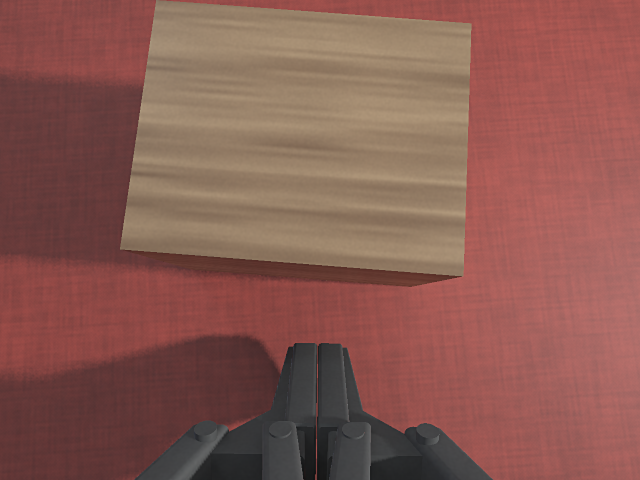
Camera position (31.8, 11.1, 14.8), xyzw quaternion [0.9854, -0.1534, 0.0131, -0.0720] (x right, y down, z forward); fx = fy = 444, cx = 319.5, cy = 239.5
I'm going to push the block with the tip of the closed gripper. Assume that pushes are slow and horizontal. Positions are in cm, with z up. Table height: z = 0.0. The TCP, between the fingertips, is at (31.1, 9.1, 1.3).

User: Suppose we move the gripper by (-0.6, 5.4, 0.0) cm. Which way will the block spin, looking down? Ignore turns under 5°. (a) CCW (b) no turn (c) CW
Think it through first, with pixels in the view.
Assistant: The push goes from (317, 378) to (246, 213).
In the view, it goes mostly up.
The center of mass is at (306, 168). Projected to the push's height, it's at (307, 182).
The push's line passes left of the center of mass.
Pushing up, left of the center of mass, turns it clockwise.
Answer: c

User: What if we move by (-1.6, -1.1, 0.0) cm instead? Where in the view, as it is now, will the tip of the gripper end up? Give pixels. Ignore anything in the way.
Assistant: (277, 433)

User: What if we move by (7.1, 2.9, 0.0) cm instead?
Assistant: (508, 214)

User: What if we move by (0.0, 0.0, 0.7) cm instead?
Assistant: (317, 382)
